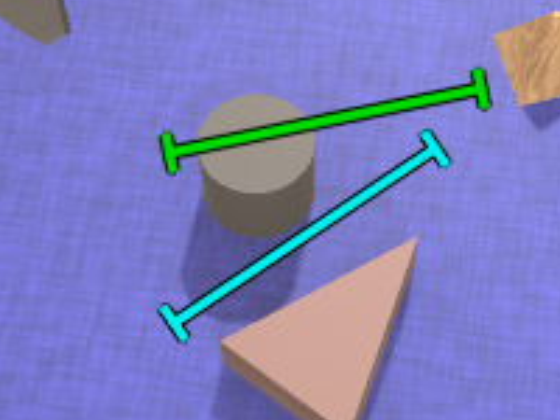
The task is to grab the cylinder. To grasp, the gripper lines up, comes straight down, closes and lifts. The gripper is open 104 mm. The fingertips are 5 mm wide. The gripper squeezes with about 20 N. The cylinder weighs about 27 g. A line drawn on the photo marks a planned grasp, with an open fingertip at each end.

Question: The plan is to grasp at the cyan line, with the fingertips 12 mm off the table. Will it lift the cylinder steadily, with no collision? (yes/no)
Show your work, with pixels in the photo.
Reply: Open fingertips: (174, 323) and (435, 148)
Way in: clear.
Between the pads: nothing. They close 8 mm to the side of it.
Answer: no
